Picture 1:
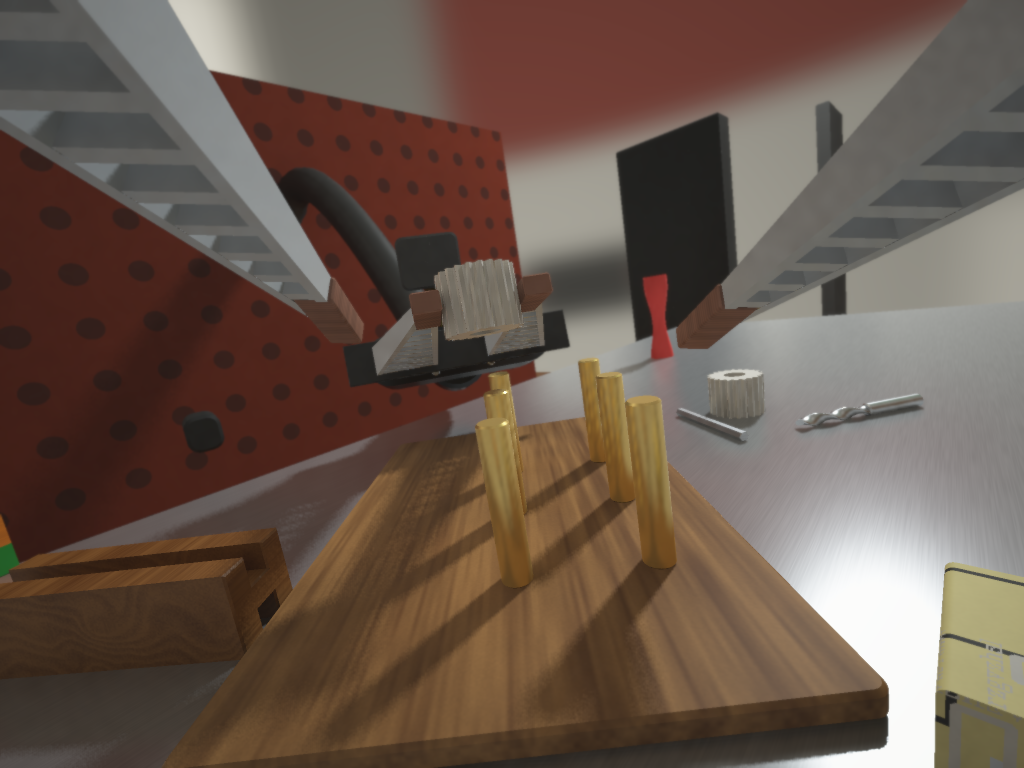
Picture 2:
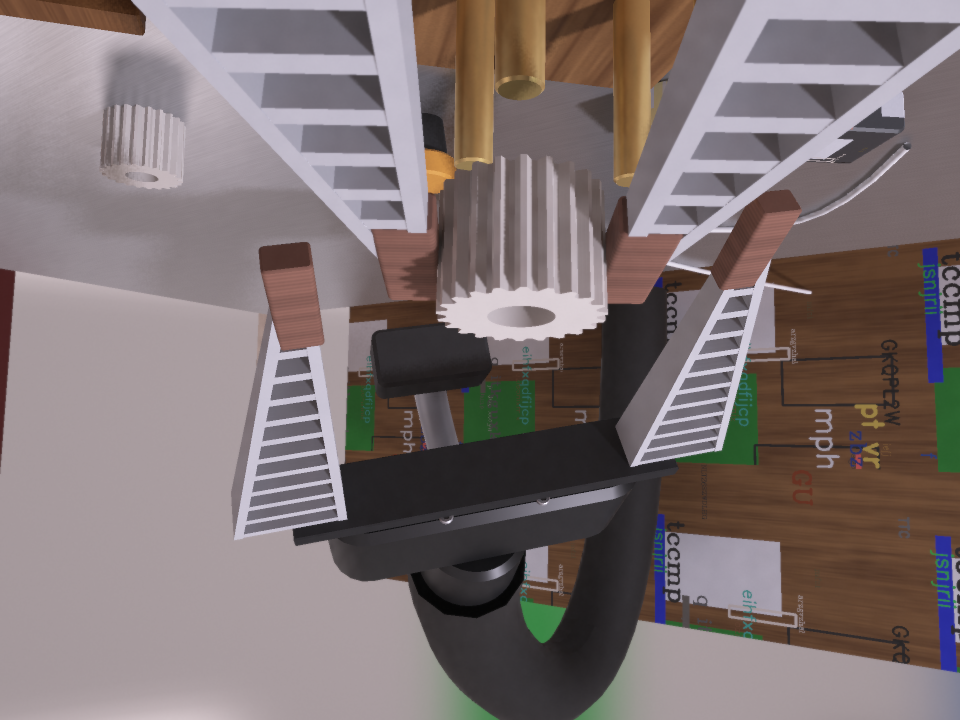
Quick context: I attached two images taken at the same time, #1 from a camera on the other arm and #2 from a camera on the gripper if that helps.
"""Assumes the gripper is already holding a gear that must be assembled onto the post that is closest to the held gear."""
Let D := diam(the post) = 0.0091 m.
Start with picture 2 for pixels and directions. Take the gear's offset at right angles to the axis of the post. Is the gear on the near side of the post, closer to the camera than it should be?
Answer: Yes
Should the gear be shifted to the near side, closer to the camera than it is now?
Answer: No
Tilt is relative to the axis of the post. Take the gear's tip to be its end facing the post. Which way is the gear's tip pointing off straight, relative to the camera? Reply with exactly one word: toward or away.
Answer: away
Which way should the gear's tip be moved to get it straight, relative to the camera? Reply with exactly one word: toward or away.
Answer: toward
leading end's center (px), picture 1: (485,332)
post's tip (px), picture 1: (495,391)
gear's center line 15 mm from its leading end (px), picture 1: (477,290)
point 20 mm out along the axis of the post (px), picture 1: (486,335)
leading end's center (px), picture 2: (521,197)
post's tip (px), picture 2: (519,90)
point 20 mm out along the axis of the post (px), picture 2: (518,198)
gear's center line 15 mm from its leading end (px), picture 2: (521,278)
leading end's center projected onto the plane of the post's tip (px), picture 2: (522,80)
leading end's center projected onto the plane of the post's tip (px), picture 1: (494,389)
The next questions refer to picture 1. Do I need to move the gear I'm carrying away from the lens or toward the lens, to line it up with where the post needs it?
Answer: I need to move it toward the lens.
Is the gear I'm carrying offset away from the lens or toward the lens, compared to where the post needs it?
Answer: It's offset away from the lens.
